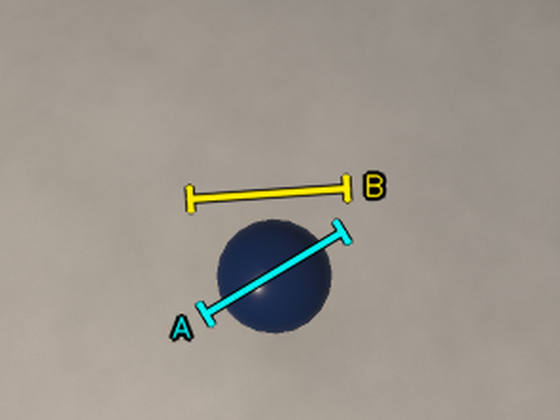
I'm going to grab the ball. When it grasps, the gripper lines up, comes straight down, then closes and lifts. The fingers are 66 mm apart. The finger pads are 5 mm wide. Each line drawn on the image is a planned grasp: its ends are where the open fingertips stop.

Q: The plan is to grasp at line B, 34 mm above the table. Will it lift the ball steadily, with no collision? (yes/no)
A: no
